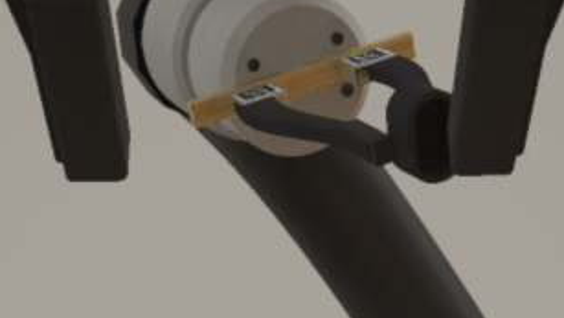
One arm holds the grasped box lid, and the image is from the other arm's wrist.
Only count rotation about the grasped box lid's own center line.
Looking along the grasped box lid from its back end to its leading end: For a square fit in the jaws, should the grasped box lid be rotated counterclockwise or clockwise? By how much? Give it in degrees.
7° clockwise
